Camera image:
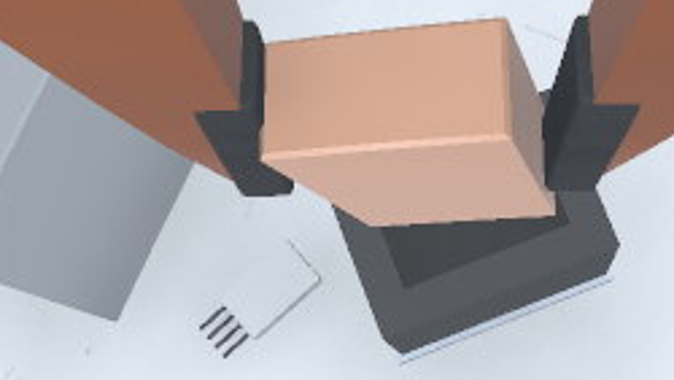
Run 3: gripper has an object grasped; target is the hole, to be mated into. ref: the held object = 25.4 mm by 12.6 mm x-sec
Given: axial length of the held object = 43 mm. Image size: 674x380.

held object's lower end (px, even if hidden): [461, 176]
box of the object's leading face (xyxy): [374, 130, 551, 223]
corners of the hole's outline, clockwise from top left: [368, 196], [531, 132], [570, 223], [404, 289]
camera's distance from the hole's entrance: 18.2 cm
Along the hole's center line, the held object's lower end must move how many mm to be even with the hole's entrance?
Can't tell exactly when looking along the axis: probably 29 to 49 mm. A side view would settle it.
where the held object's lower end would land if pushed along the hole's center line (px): [472, 229]
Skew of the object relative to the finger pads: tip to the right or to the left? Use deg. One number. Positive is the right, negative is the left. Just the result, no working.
12.7
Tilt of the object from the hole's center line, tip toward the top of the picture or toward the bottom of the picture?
up
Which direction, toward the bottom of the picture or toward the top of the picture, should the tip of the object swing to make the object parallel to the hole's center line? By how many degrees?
2.5° down
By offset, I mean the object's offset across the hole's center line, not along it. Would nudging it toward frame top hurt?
No
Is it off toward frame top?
No
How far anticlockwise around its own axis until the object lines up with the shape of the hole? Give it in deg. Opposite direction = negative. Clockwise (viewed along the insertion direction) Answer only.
20.0
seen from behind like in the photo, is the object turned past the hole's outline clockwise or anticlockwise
clockwise
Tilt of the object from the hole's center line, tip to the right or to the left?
right
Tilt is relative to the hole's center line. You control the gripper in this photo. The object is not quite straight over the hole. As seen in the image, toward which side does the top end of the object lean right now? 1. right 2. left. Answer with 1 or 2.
2
